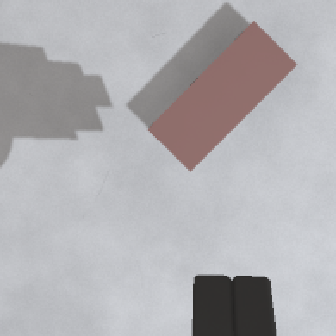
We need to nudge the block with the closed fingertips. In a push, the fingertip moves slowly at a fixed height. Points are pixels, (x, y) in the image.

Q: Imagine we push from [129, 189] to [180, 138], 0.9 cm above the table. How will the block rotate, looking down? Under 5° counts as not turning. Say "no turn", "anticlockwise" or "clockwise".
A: no turn
